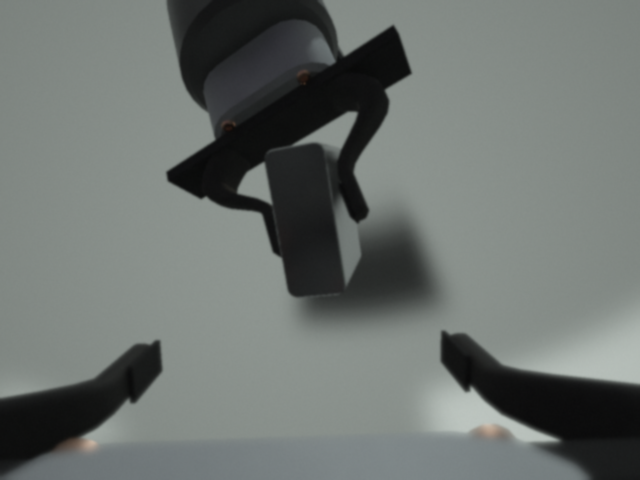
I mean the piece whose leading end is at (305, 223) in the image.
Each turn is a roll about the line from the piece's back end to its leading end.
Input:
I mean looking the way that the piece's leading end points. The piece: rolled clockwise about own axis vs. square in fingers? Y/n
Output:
no

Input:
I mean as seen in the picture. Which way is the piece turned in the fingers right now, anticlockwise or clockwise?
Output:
clockwise

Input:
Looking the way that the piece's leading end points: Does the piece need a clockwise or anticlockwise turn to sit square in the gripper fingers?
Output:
clockwise
